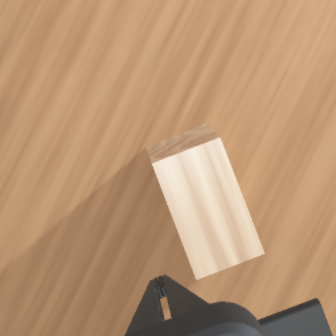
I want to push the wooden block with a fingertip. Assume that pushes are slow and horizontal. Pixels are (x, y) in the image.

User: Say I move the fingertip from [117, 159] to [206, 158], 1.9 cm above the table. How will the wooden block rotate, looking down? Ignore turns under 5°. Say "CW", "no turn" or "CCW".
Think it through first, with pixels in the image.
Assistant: In the image, it goes mostly right.
The center of mass is at [202, 197].
The push's line passes above the center of mass.
Pushing right, above the center of mass, turns it clockwise.
Answer: CW
